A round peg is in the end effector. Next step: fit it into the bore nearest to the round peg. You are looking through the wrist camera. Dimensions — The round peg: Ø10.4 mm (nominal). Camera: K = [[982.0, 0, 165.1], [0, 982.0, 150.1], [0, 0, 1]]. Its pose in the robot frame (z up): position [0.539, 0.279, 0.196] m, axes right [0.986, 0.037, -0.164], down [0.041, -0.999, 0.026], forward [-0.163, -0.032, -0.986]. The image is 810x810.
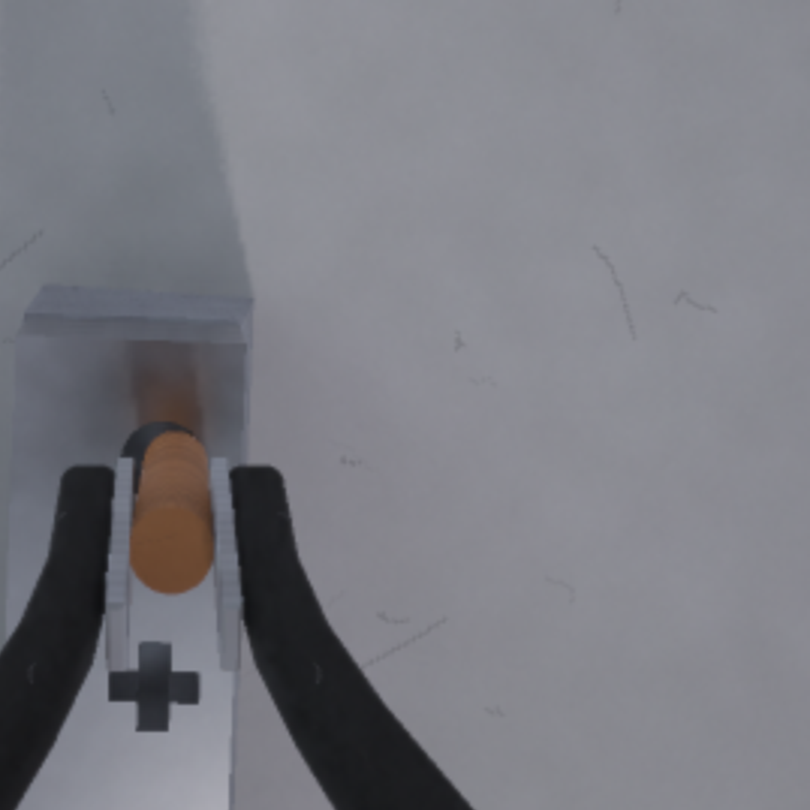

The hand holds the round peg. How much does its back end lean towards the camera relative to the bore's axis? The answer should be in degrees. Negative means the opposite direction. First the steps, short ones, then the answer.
If it were straight, the round peg would be seen about 20° from end-on
It's seen about 14° from end-on
Its back end leans 20 - 14 = 6° closer to the camera, so its tip points farther from the camera
Answer: 6

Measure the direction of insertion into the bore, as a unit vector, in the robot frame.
[-0.16, 0.00, -0.99]

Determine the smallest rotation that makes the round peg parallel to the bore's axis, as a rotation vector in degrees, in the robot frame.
[5, 2, -1]

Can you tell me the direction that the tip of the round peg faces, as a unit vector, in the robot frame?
[-0.14, -0.09, -0.99]

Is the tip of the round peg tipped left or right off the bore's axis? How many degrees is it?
Right, 1°

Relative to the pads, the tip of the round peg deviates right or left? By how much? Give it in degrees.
Right, 1°
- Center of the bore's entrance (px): [162, 462]
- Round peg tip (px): [175, 463]
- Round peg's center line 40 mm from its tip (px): [171, 549]
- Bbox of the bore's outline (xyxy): [120, 421, 204, 503]
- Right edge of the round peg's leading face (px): [208, 463]
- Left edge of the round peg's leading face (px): [143, 464]
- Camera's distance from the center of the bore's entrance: 16.8 cm
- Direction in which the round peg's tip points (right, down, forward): [0.03, 0.06, 1.00]
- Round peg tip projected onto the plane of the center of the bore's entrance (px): [175, 462]
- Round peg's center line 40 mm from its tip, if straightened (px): [179, 579]
